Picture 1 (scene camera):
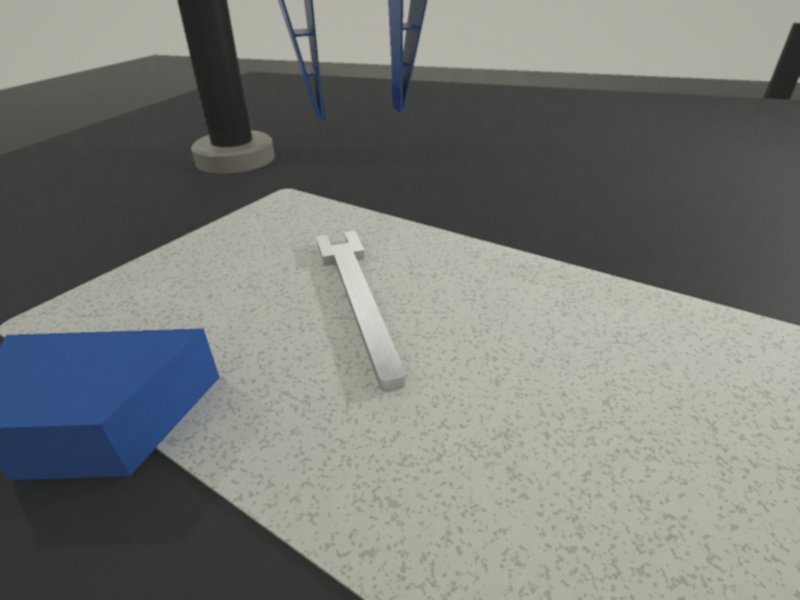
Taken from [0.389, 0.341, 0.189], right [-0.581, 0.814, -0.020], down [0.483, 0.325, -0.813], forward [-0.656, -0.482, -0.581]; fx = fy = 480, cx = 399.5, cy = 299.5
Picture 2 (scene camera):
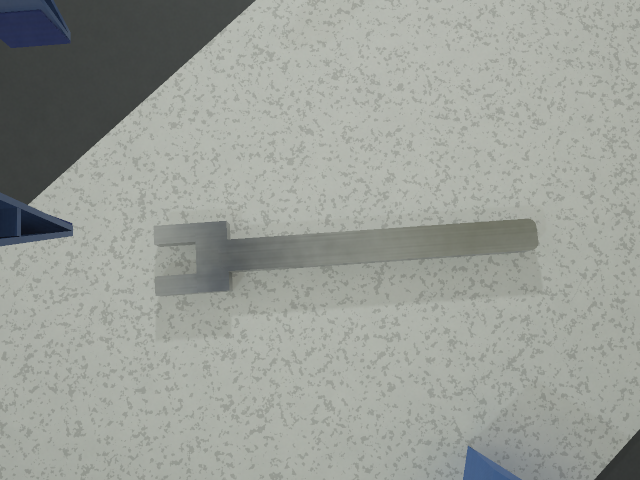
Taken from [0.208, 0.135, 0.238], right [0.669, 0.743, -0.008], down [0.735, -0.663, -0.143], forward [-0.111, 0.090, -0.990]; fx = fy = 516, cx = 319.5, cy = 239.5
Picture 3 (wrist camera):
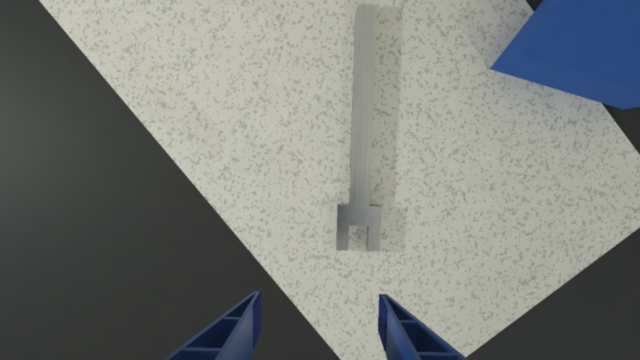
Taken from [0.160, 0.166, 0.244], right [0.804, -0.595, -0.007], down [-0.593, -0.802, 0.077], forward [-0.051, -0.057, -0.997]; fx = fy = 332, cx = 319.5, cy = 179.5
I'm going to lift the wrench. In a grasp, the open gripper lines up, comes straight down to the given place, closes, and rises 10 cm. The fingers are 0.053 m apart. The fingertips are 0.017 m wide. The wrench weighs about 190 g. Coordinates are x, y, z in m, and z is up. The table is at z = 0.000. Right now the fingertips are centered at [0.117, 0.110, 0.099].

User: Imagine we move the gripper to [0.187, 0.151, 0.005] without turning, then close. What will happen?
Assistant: It's held firmly, and lifts cleanly.

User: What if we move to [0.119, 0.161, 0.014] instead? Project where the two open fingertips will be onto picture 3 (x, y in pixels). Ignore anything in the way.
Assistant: [241, 194] and [317, 195]

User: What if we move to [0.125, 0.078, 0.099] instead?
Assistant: [317, 353] and [433, 355]

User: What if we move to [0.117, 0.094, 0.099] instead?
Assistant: [282, 336] and [398, 338]

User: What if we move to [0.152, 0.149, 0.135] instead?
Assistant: [255, 208] and [413, 211]
